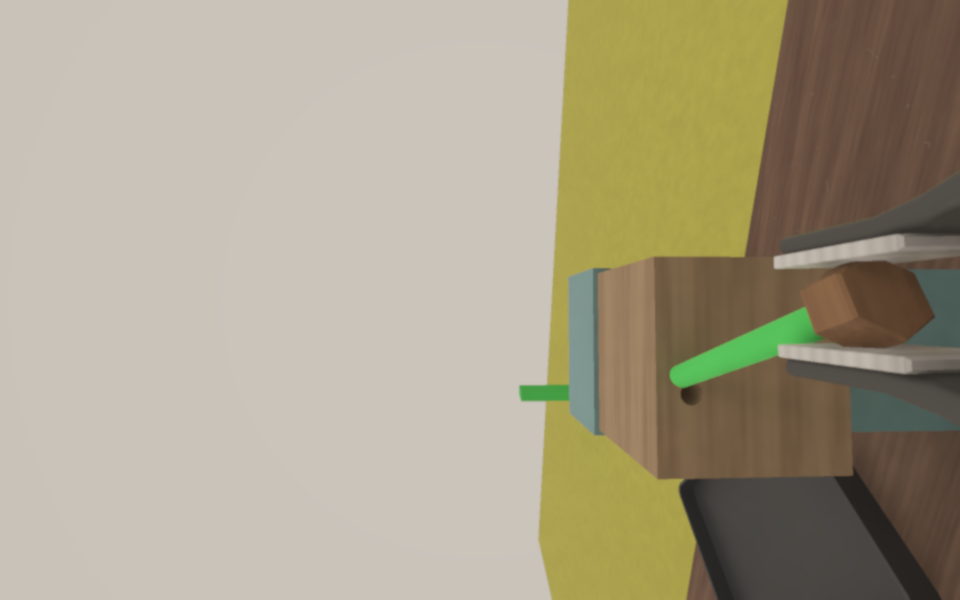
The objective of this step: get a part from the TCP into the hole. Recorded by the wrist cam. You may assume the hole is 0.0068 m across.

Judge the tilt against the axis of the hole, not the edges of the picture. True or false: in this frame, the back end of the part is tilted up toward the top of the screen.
True
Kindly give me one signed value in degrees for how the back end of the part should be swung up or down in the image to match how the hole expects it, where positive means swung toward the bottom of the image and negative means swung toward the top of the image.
+19°
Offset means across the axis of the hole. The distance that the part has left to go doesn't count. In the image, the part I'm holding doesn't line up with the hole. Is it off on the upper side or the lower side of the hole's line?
upper
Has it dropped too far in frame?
No
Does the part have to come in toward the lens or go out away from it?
out
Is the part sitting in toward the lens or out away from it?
in
